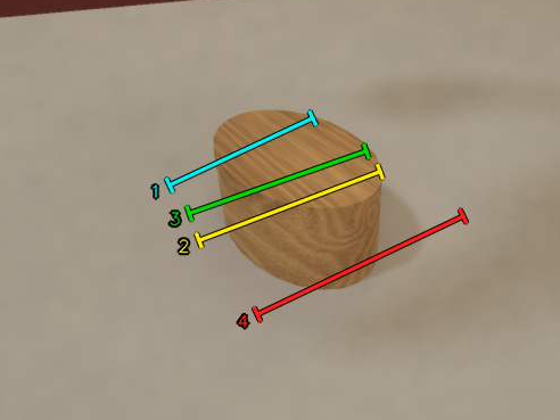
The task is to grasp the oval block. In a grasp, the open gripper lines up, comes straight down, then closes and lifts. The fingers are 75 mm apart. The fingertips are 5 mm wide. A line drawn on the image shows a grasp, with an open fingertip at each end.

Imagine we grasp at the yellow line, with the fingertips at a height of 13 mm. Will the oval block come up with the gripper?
Yes
